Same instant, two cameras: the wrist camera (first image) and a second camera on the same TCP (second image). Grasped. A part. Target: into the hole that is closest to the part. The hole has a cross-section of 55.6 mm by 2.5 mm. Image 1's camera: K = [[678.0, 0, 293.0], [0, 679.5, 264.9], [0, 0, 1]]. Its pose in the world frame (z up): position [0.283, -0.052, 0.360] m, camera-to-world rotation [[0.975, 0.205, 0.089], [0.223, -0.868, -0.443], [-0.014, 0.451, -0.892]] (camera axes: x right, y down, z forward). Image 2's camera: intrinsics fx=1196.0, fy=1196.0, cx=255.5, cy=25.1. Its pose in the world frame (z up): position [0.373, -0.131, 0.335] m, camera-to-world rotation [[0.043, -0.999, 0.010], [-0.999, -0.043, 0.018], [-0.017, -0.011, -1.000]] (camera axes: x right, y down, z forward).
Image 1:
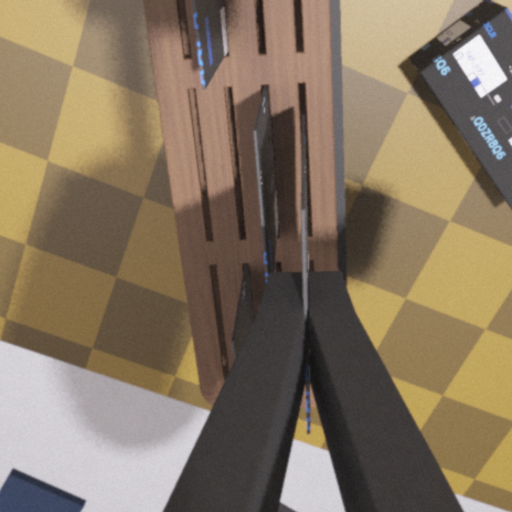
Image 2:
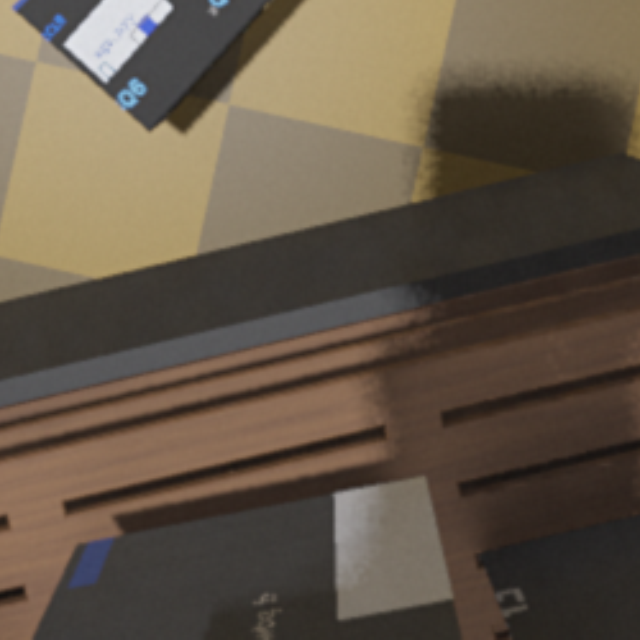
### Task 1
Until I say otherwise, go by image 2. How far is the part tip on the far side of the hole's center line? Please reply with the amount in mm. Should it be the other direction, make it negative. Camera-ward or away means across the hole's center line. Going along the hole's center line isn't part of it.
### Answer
-1.2
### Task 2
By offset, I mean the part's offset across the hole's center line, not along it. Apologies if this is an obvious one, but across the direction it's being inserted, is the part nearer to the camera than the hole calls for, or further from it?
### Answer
nearer
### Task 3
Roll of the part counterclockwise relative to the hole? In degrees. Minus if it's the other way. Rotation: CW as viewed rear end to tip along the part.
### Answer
-1
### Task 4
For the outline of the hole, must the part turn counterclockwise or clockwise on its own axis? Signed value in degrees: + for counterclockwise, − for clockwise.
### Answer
+1
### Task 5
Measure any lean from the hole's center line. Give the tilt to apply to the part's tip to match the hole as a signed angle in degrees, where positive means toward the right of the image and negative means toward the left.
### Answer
-2°
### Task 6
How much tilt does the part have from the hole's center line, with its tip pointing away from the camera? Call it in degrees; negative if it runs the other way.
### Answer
-1
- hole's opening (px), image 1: (305, 164)
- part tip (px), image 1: (305, 197)
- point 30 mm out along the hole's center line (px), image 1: (305, 195)
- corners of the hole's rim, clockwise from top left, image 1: (297, 83), (305, 82), (312, 236), (305, 237)
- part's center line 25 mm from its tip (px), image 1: (305, 225)
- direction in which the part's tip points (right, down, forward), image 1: [0.01, -0.42, 0.91]
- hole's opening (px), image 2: (224, 471)
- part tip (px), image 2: (250, 512)
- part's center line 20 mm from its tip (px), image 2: (241, 572)
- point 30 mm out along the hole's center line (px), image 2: (215, 547)
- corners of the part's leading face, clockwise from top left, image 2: (85, 541), (415, 477), (417, 483), (86, 547)
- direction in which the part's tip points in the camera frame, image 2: [0.06, 0.00, 1.00]
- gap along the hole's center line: 19.6 mm
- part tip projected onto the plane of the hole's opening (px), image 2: (252, 466)
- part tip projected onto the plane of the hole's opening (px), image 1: (305, 177)
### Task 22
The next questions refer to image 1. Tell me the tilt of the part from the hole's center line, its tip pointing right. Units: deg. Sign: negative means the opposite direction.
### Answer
0
